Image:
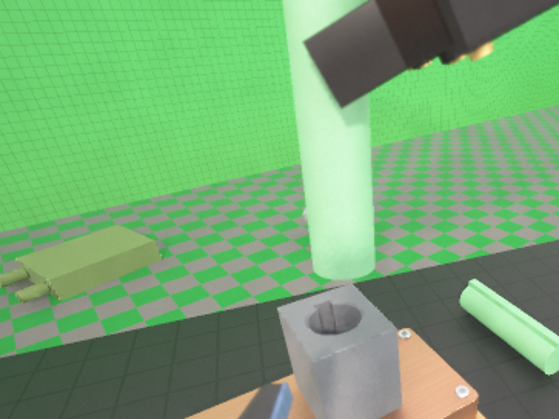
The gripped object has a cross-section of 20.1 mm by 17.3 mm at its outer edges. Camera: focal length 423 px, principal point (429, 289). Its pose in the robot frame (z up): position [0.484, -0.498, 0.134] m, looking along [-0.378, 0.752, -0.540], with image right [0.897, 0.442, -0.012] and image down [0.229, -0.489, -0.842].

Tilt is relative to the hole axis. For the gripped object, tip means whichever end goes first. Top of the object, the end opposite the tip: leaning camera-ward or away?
Away
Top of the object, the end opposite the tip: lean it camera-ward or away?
Camera-ward
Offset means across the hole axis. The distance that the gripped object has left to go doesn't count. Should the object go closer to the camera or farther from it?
Farther
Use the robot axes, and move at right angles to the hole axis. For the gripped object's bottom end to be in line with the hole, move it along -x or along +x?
-x
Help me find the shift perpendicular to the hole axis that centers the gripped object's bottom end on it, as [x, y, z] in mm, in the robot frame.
[-13.2, 7.1, 0.0]
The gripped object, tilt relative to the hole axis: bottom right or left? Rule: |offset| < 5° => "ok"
ok
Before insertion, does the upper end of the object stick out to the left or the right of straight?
right
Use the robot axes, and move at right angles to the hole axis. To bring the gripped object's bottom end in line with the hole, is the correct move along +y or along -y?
+y
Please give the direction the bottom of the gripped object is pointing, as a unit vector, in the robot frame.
[0.00, -0.09, -1.00]
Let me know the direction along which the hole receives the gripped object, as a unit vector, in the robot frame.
[0.00, 0.00, -1.00]
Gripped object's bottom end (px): (344, 266)
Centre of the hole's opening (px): (334, 316)
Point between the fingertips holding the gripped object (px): (323, 78)
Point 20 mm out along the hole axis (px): (326, 266)
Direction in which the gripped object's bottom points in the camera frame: [-0.03, 0.88, 0.47]
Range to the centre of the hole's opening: 14.9 cm
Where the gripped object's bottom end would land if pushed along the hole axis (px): (354, 339)
